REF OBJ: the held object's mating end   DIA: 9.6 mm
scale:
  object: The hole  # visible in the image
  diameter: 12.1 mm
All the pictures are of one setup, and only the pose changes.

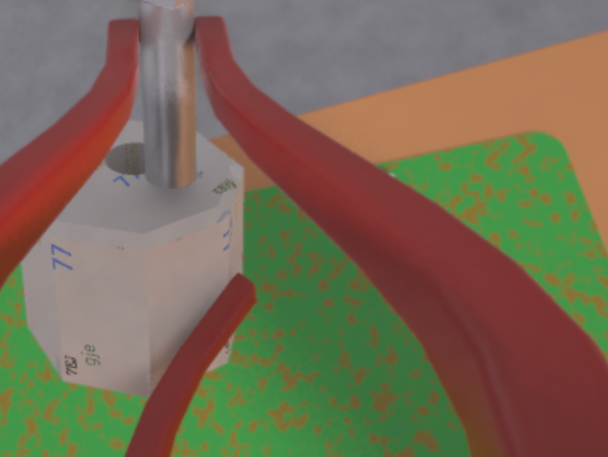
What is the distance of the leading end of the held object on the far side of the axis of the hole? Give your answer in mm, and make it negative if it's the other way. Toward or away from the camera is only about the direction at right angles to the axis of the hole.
-11.9
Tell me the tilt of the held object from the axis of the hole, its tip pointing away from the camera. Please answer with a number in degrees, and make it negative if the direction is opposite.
0
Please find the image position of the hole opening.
[134, 158]
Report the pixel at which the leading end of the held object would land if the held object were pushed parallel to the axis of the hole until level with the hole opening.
[171, 191]

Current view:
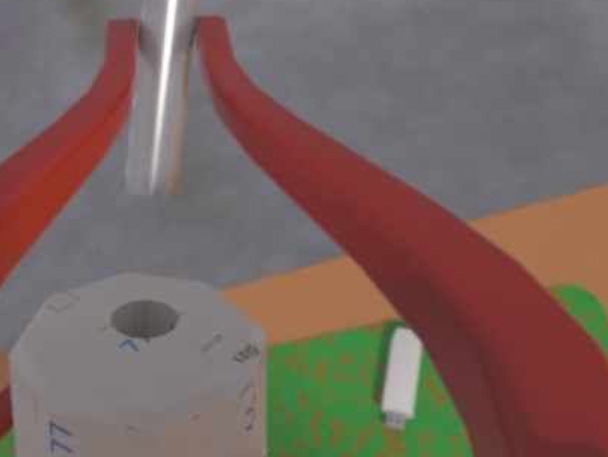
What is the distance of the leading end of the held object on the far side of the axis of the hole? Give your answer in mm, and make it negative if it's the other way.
2.7
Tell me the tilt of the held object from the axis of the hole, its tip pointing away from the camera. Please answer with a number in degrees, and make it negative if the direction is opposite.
-9
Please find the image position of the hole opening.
[144, 318]
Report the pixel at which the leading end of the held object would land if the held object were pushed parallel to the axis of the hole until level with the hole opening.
[153, 310]

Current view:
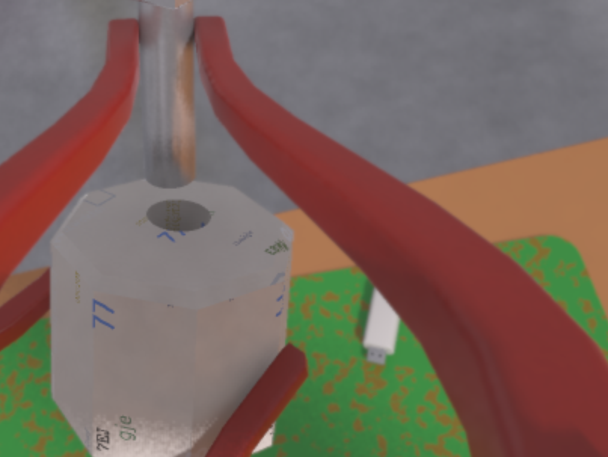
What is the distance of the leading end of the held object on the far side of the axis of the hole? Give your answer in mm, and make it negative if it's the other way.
-0.2
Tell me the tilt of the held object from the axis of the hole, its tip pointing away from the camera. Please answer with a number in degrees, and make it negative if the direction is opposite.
6
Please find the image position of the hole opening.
[178, 215]
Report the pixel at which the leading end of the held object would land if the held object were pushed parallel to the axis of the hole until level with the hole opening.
[168, 215]

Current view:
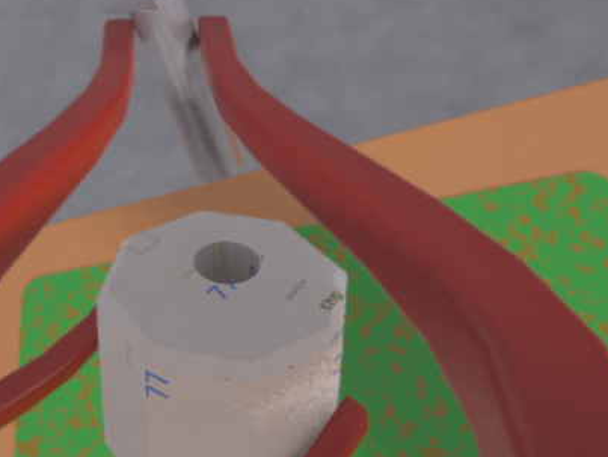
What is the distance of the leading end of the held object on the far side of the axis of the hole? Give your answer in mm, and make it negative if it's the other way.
8.9
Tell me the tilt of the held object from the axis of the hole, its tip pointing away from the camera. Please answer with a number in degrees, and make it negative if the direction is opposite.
2
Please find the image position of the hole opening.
[226, 262]
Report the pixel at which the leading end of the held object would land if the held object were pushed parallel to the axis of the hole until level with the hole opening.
[218, 231]

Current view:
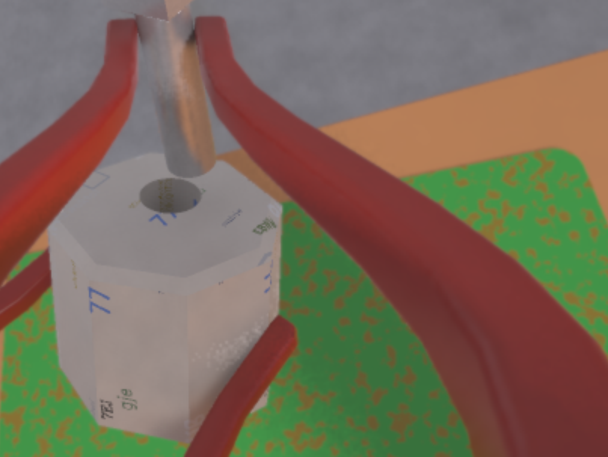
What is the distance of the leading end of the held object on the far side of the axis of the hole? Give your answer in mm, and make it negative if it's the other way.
-1.6
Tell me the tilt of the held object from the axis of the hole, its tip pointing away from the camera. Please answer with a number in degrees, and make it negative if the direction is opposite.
9
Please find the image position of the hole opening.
[170, 195]
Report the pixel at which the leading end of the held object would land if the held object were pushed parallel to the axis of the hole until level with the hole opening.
[191, 199]

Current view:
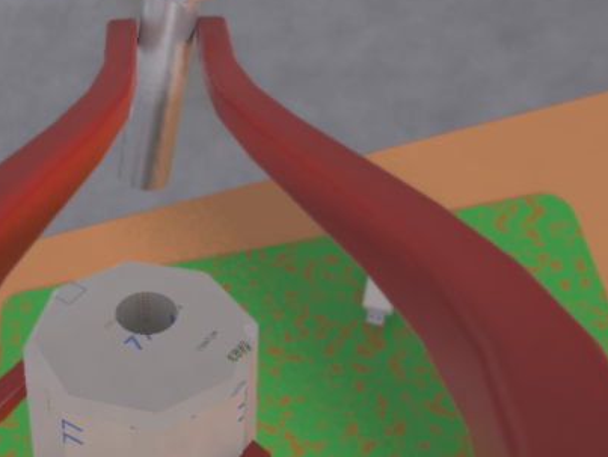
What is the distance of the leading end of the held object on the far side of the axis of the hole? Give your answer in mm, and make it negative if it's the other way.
1.7
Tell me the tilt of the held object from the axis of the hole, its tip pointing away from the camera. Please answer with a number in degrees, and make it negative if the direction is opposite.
-3
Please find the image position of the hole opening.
[146, 312]
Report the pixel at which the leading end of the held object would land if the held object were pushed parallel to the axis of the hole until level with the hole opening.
[147, 306]

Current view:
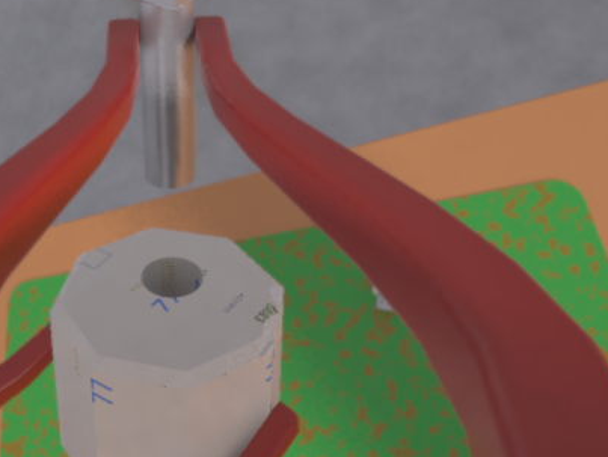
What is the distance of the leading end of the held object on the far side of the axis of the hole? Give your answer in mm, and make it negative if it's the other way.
0.0
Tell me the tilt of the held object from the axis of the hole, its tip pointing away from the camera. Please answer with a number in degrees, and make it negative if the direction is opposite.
0
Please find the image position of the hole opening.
[172, 276]
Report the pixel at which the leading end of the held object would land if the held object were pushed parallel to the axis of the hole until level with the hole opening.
[172, 276]

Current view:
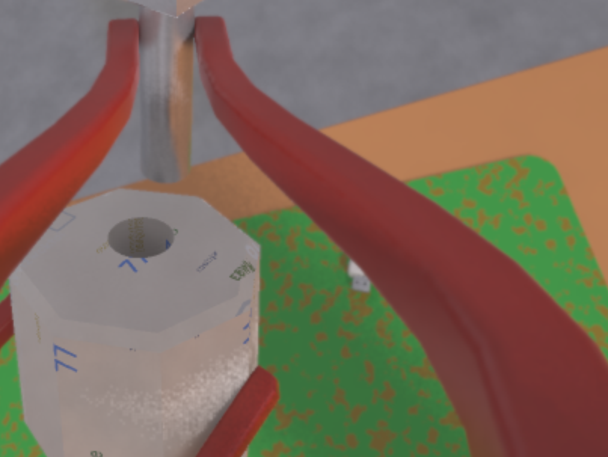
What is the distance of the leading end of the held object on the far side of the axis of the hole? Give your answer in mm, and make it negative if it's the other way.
9.8
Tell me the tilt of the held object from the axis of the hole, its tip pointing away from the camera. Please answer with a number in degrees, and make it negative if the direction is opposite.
5
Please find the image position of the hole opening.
[140, 236]
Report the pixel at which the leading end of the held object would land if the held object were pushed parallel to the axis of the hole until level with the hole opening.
[166, 205]
